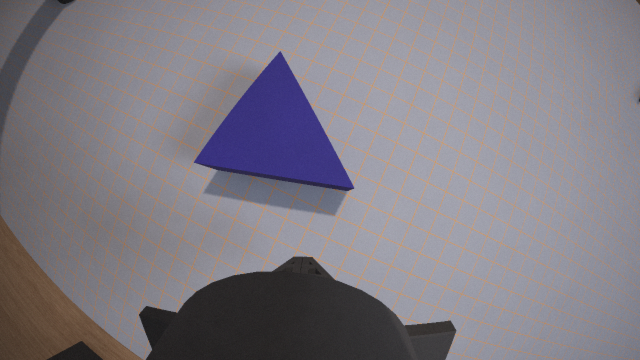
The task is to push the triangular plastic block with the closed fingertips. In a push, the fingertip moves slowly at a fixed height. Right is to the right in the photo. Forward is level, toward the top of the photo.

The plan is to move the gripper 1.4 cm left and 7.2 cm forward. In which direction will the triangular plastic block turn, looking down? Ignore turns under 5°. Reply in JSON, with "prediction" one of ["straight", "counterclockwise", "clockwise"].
{"prediction": "counterclockwise"}
